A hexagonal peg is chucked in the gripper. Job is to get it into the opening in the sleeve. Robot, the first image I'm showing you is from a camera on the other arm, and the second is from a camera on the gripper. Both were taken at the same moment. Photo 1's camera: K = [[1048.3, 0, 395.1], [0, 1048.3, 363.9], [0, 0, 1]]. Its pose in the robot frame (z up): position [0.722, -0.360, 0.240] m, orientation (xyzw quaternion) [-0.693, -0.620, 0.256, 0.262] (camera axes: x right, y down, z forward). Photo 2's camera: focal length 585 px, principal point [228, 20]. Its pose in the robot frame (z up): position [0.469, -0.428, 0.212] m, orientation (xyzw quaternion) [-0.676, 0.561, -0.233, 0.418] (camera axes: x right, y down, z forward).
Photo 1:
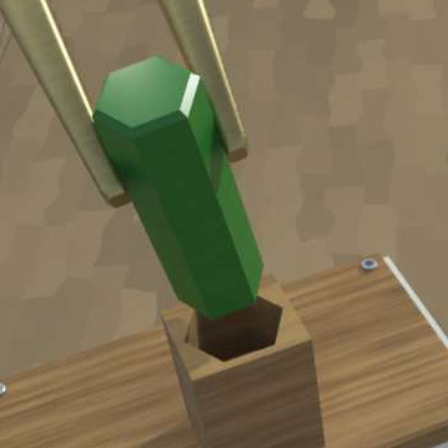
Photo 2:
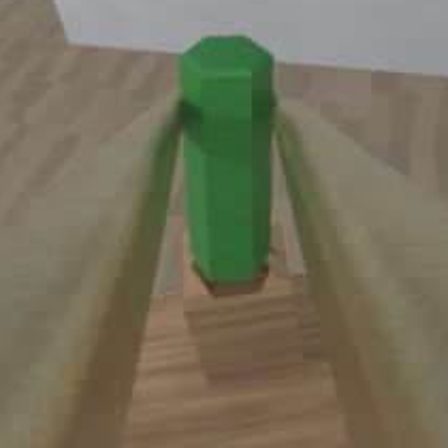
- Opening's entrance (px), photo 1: [234, 324]
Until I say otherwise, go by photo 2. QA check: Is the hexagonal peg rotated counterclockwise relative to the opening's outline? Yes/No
No
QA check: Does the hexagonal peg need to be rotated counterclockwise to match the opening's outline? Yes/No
Yes
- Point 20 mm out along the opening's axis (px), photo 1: [220, 256]
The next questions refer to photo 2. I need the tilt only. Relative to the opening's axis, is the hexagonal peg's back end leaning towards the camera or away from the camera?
Away
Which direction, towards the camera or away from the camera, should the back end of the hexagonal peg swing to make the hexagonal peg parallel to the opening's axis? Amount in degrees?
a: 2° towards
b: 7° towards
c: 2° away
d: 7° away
b
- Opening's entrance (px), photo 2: [234, 260]
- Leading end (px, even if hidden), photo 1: [222, 285]
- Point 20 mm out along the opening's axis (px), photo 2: [221, 210]
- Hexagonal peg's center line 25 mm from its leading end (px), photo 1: [192, 211]
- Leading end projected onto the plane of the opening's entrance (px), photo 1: [228, 312]
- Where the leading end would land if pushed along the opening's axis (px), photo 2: [235, 274]
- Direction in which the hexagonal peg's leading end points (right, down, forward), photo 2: [0.02, 0.91, 0.41]
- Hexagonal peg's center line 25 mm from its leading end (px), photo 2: [228, 174]
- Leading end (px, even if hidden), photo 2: [230, 255]
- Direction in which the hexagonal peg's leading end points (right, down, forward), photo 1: [0.10, 0.53, 0.84]
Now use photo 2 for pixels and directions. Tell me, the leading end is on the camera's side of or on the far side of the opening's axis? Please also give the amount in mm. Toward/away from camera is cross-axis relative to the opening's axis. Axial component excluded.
4 mm to the camera's side
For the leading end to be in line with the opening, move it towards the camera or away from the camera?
Away
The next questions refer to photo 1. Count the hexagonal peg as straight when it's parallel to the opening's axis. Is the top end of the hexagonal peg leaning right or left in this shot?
Left.
